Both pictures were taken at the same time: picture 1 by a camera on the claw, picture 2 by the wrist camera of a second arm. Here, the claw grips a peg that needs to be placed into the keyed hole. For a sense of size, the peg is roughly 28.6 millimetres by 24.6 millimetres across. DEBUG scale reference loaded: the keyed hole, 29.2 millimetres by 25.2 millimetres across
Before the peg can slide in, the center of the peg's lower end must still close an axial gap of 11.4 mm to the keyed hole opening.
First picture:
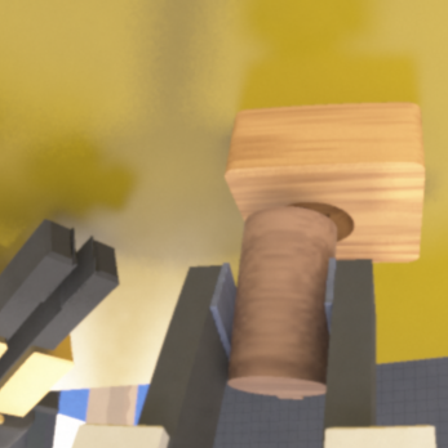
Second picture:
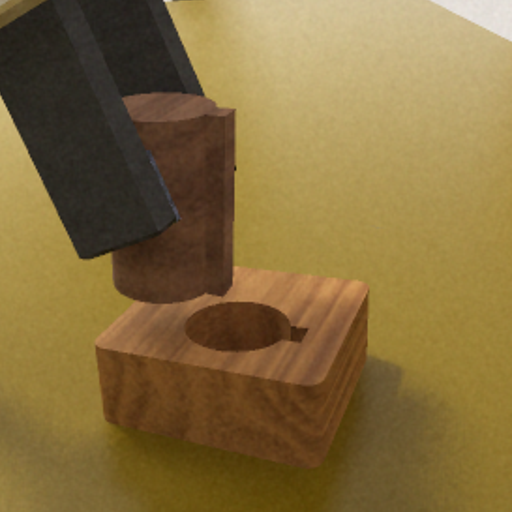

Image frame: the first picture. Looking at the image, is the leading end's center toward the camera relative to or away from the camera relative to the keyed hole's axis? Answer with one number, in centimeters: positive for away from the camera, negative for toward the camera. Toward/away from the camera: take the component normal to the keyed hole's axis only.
-1.6
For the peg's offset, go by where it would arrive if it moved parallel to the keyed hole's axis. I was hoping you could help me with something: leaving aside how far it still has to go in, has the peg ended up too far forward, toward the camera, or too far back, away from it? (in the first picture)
forward
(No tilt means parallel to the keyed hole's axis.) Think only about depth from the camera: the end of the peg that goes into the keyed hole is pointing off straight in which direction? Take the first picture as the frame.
Toward the camera
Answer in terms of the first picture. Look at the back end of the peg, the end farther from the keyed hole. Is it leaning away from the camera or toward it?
Away
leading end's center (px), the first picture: [290, 229]
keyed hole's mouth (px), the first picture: [312, 224]
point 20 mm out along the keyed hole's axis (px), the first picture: [308, 285]
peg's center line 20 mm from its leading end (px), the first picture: [284, 300]
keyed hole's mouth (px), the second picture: [236, 325]
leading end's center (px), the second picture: [164, 278]
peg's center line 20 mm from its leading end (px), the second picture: [162, 201]
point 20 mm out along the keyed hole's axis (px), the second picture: [233, 248]
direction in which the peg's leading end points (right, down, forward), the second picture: [0.03, 0.90, 0.43]
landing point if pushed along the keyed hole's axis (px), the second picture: [167, 320]
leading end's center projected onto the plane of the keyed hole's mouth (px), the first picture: [293, 193]
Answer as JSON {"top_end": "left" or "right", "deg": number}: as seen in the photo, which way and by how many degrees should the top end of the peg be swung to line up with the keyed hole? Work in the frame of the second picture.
{"top_end": "left", "deg": 3}
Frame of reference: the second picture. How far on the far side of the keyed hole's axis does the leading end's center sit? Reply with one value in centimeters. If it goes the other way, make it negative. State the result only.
0.4
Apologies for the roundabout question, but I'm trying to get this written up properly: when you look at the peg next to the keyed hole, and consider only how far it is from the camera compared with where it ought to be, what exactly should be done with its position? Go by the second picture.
Move it closer to the camera
